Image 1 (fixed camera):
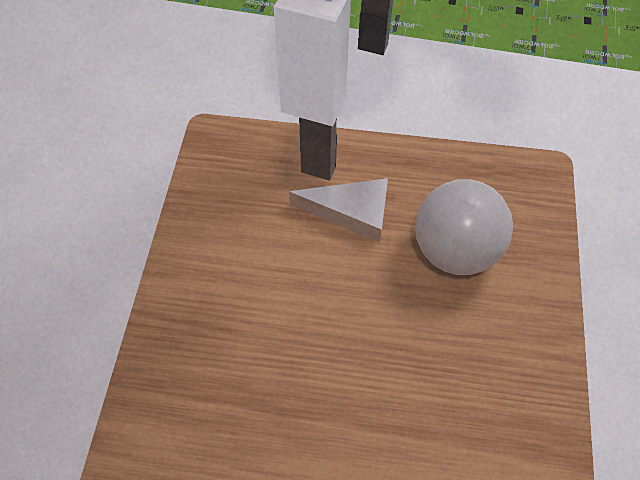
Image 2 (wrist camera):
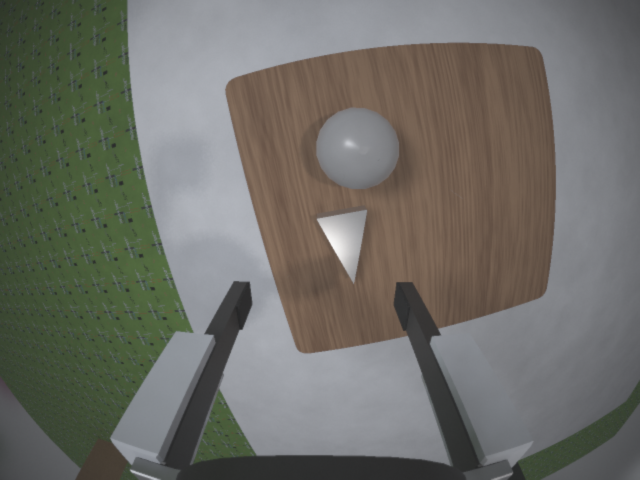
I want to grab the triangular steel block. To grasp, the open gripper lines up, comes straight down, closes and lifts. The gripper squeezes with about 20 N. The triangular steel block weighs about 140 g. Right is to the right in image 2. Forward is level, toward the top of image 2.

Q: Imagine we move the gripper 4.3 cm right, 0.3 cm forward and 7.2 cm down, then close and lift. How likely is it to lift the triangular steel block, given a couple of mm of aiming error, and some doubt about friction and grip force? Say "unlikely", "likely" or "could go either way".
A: likely

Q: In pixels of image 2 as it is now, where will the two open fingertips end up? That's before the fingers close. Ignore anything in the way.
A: [323, 245] and [425, 245]

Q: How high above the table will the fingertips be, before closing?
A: 0.7 cm

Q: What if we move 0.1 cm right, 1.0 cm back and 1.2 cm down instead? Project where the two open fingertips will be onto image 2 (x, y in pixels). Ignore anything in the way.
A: [258, 296] and [390, 296]

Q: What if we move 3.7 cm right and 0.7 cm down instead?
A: [312, 288] and [446, 286]

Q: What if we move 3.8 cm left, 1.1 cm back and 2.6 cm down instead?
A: [210, 286] and [331, 289]

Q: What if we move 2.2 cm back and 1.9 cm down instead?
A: [260, 306] and [385, 307]
